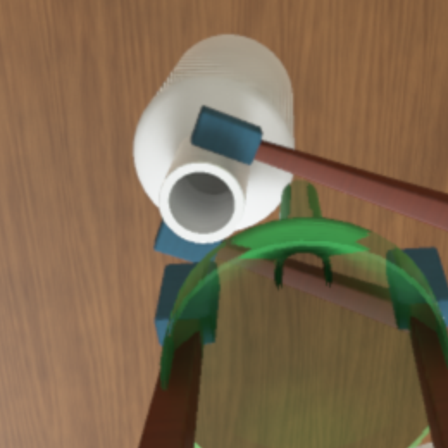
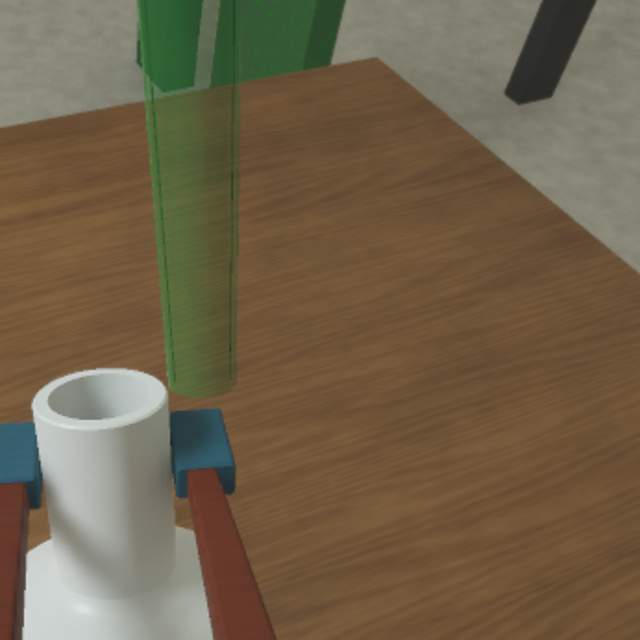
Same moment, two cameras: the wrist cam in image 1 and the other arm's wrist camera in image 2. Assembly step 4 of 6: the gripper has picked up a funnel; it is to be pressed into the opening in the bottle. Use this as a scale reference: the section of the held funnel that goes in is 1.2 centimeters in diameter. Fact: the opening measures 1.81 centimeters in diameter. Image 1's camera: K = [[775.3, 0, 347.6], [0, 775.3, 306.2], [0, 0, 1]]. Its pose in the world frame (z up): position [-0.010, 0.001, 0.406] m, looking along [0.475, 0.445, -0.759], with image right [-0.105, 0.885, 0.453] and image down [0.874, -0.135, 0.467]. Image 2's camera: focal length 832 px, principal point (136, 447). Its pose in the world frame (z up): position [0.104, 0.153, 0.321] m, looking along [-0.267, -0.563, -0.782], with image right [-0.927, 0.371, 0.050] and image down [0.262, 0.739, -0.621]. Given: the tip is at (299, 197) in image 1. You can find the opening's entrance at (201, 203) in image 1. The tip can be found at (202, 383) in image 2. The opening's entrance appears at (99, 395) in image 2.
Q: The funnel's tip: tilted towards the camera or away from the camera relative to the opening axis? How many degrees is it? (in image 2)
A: 0.0°
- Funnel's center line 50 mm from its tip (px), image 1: (303, 279)
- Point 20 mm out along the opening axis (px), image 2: (88, 282)
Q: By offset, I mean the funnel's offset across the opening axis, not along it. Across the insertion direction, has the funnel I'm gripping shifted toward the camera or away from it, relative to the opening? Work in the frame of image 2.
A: It has shifted toward the camera.
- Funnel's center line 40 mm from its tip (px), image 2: (192, 76)
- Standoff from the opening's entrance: 11.2 mm
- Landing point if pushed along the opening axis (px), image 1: (298, 184)
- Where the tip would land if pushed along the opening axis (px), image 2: (204, 451)
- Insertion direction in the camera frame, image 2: [0.07, 0.87, 0.49]
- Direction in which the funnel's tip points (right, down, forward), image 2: [0.07, 0.87, 0.49]
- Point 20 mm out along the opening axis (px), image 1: (194, 230)
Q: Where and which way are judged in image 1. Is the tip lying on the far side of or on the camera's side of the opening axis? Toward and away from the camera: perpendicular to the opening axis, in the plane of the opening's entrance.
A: Camera's side
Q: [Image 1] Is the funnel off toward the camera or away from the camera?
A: toward the camera
